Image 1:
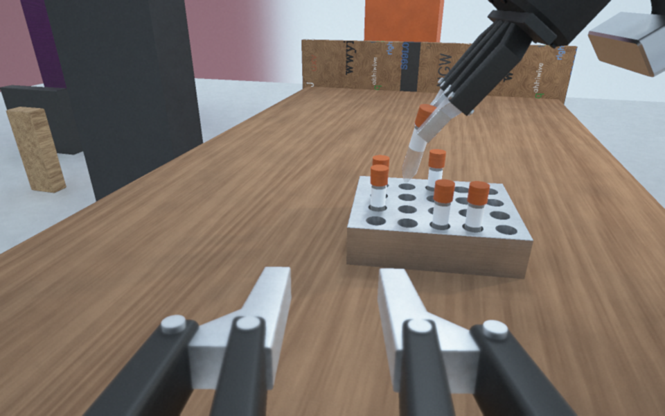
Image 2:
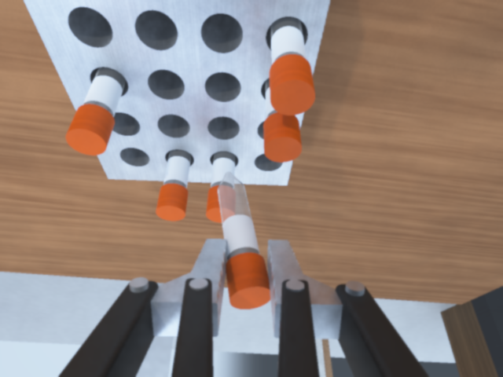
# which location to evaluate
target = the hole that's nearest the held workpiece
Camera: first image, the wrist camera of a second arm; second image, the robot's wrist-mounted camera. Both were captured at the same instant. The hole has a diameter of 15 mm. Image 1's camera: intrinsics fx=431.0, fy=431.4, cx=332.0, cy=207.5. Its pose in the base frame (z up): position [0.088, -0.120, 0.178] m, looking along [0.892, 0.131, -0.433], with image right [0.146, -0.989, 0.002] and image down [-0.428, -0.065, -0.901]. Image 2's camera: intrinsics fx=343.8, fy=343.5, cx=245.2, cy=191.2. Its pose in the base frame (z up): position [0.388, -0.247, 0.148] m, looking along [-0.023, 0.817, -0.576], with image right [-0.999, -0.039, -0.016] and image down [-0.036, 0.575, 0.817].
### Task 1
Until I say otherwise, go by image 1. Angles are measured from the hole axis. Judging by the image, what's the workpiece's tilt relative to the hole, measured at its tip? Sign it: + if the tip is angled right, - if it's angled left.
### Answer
-11.5°

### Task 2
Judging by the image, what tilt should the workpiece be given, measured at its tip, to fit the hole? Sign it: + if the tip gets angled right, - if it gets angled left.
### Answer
11.5°

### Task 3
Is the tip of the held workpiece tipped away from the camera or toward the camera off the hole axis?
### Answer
away

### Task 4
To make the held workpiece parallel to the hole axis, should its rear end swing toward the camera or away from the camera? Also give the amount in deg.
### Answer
9.1° away

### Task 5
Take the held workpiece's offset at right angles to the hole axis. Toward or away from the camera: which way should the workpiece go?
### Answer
Away from the camera

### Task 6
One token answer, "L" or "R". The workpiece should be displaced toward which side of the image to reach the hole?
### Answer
R
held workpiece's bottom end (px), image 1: (405, 181)
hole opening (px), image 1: (407, 209)
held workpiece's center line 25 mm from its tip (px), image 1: (415, 152)
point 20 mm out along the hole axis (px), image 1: (409, 185)
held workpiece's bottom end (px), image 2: (228, 174)
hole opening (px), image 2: (223, 128)
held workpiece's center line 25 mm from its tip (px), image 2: (236, 216)
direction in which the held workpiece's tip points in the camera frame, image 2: [-0.15, -0.69, 0.71]
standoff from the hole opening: 24.3 mm
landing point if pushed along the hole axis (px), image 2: (230, 133)
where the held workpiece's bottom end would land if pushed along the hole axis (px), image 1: (403, 210)

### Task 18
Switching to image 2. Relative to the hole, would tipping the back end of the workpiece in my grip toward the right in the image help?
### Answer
No

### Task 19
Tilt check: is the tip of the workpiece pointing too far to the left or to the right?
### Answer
left
